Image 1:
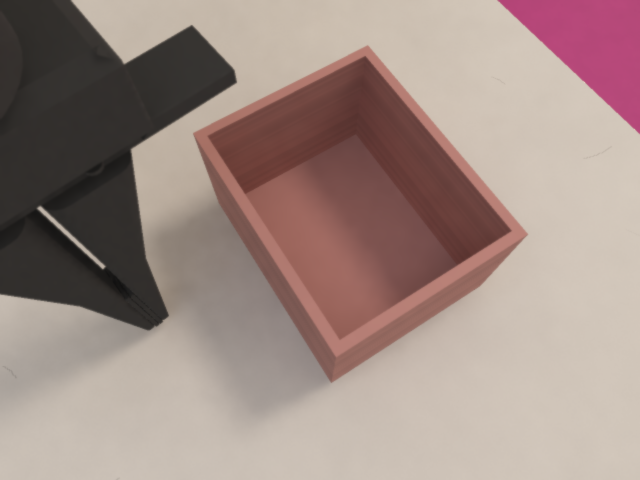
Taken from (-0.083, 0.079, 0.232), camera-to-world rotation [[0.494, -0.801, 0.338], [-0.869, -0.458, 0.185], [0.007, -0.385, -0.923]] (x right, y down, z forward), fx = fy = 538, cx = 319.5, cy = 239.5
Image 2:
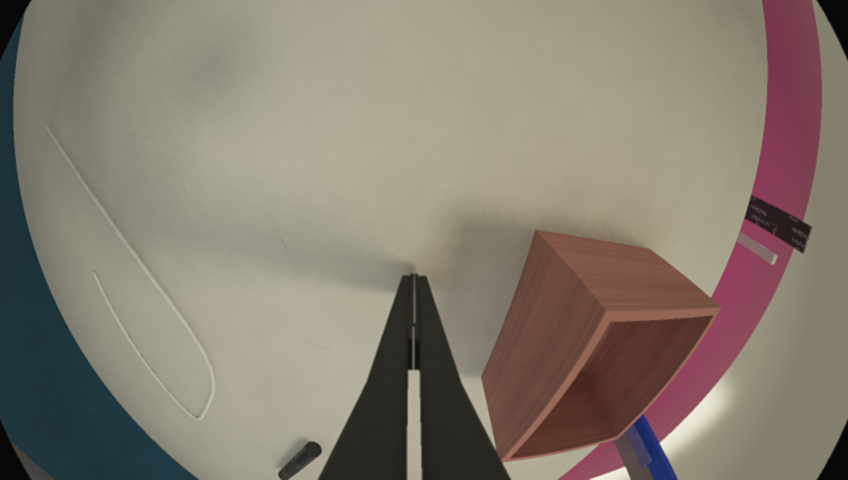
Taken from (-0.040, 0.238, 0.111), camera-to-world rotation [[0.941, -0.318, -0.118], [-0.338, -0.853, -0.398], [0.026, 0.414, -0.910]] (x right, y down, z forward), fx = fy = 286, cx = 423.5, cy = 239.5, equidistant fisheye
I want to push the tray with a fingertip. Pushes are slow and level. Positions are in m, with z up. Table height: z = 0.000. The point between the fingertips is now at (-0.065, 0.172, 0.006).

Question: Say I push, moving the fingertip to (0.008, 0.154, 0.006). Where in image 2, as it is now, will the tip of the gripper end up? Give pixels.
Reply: (571, 269)

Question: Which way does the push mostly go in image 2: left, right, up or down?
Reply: right

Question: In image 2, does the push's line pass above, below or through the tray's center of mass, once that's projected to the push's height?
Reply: Above it

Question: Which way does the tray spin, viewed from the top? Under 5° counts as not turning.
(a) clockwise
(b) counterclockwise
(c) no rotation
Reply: a

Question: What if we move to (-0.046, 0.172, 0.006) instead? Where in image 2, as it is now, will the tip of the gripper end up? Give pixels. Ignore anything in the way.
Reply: (456, 275)

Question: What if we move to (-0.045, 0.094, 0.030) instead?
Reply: (501, 410)

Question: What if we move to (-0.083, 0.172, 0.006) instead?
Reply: (378, 298)

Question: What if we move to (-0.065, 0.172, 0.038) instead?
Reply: (413, 340)

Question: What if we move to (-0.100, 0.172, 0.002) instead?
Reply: (347, 304)

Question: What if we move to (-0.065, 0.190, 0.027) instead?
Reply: (395, 281)
